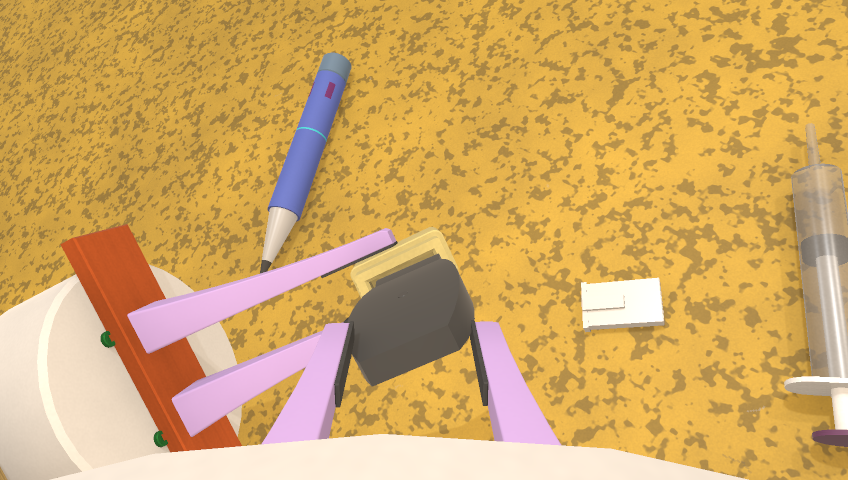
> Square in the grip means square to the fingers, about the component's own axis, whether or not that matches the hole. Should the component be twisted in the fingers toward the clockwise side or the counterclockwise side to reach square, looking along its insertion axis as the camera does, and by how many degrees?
the clockwise side, 24 degrees
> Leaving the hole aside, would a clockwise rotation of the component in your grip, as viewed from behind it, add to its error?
No
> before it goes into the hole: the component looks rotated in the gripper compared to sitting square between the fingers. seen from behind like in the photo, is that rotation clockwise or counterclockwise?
counterclockwise
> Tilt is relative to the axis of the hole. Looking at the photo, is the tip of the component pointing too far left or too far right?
It's pointing too far right.
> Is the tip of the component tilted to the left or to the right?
The tip is tilted to the right.
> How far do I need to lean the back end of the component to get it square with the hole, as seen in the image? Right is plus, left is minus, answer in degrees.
2°
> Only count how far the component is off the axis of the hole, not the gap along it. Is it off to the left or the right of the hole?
right
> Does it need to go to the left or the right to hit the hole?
left
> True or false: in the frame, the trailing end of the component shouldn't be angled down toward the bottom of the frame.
True
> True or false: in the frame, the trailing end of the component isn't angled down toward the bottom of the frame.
False
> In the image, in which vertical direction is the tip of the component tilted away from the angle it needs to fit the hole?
Up
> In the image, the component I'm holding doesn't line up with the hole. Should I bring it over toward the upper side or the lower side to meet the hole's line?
lower
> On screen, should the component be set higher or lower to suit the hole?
lower
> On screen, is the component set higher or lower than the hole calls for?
higher
